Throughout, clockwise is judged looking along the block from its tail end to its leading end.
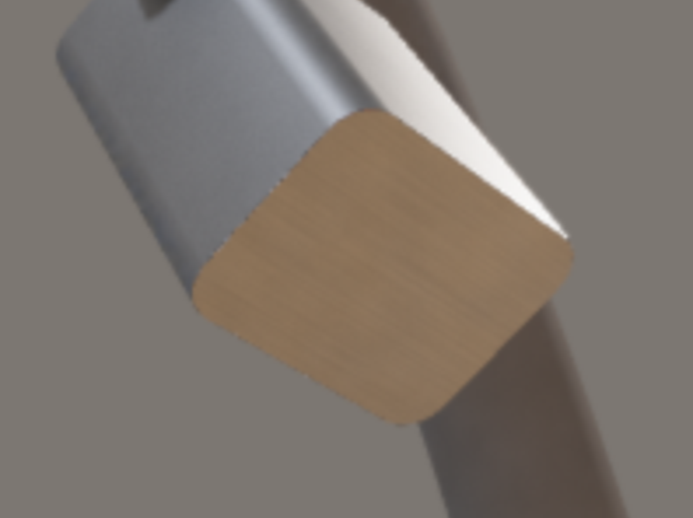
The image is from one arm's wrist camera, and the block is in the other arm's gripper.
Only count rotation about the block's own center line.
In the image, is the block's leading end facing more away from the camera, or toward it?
toward

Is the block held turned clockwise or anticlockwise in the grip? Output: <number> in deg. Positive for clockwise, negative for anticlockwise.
18
